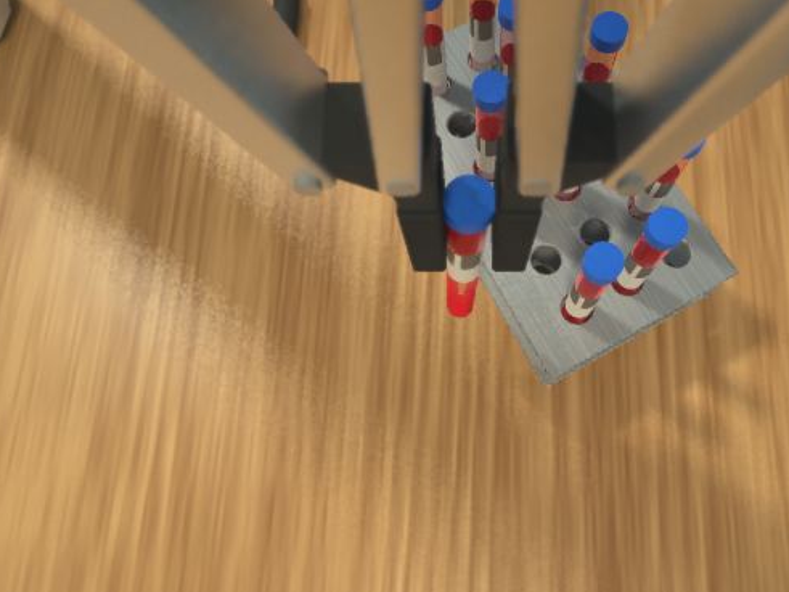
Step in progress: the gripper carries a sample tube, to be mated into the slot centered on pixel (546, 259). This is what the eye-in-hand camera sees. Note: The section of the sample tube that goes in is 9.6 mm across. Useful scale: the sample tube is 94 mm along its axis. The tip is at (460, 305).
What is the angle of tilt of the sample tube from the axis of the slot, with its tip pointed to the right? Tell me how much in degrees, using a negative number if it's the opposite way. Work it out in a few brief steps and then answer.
Tip at (460, 305)
50 mm back along its center line: (464, 262)
If it were straight, that would be at (454, 258)
The difference has a component of 9.8 px to the right
At about 3.59 px/mm, that's 9.8 / 3.59 = 2.7 mm
Its back end leans asin(2.7 / 50) = 3° that way, so its tip points to the left
Final answer: -3
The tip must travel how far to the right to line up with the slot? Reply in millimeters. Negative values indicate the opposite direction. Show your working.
Tip at (460, 305), slot at (546, 259)
Gap along the axis ≈ 5.9 mm
Pushed straight in, it lands at (460, 309)
Its miss has a component of 79.0 px to the left
Scale that way ≈ 2.73 px/mm
Offset = 79.0 / 2.73 = 28.9 mm
Final answer: +28.9
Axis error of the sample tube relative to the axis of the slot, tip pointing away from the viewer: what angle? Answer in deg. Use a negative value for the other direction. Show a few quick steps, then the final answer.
Tip at (460, 305)
50 mm back along its center line: (464, 262)
If it were straight, that would be at (454, 258)
The difference has a component of 3.3 px toward the viewer
At about 3.42 px/mm, that's 3.3 / 3.42 = 1.0 mm
Its back end leans asin(1.0 / 50) = 1° that way, so its tip points away from the viewer
Final answer: +1
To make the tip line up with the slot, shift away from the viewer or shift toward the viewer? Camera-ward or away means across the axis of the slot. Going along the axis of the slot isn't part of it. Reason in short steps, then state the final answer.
Tip at (460, 305), slot at (546, 259)
Gap along the axis ≈ 5.9 mm
Pushed straight in, it lands at (460, 309)
Its miss has a component of 60.3 px toward the viewer
Scale that way ≈ 2.61 px/mm
Offset = 60.3 / 2.61 = 23.1 mm
Final answer: Away
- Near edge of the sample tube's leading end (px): (458, 316)
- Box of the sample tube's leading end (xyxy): [448, 293, 472, 316]
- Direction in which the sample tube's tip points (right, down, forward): [-0.04, 0.23, 0.97]
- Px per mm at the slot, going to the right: 2.7
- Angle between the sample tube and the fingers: 2°
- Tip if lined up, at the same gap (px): (548, 253)
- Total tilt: 3°
